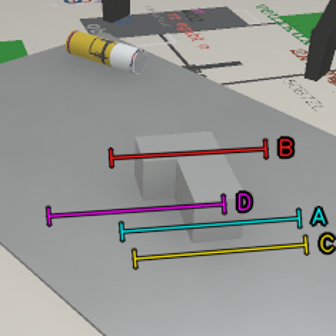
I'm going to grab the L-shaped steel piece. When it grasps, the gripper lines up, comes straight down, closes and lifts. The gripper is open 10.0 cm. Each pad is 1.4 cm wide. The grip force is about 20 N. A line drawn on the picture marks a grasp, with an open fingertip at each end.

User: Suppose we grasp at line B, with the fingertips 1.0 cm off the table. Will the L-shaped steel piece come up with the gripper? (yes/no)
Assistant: no
